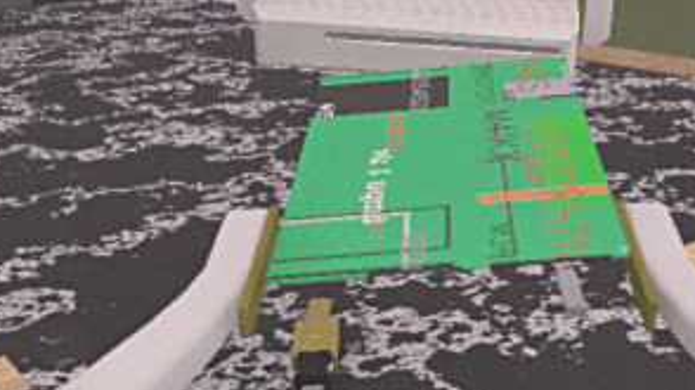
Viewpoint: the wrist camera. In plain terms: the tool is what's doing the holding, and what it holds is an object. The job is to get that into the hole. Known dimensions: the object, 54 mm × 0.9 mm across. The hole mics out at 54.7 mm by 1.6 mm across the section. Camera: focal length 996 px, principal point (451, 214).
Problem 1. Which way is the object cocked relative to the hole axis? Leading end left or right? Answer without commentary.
left
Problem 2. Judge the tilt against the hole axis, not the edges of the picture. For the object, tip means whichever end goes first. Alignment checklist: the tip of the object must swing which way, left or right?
right
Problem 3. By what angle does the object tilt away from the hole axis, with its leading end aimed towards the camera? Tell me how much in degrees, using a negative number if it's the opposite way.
-8
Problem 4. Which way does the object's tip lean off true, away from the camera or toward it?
Away
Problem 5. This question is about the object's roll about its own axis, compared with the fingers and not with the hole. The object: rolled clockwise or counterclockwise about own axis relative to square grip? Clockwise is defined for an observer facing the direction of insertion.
counterclockwise
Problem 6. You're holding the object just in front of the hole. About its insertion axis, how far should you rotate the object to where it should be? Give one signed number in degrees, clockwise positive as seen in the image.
+7°
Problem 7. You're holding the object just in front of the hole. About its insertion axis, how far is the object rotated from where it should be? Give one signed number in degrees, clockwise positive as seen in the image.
-7°
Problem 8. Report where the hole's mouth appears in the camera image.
(442, 43)
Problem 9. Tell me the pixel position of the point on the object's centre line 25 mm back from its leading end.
(444, 110)
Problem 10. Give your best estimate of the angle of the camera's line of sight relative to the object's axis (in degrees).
20
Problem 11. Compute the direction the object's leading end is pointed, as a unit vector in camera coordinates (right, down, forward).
[-0.01, -0.48, 0.88]
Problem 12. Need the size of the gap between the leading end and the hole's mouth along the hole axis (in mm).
11.7
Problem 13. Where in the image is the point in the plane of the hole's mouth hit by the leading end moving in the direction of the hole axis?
(448, 44)
